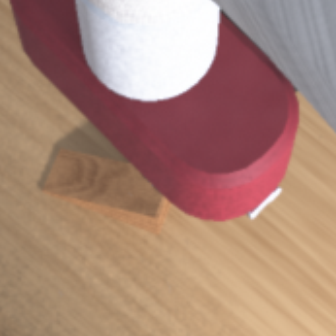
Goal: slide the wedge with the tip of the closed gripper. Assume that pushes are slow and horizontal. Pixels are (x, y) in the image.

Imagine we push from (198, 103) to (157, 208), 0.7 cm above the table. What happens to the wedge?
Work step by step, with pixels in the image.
In the image, it goes mostly down.
The center of mass is at (124, 192).
The push's line passes right of the center of mass.
Pushing down, right of the center of mass, turns it clockwise.
Answer: It slides, and turns clockwise by about 30° (seen from above).
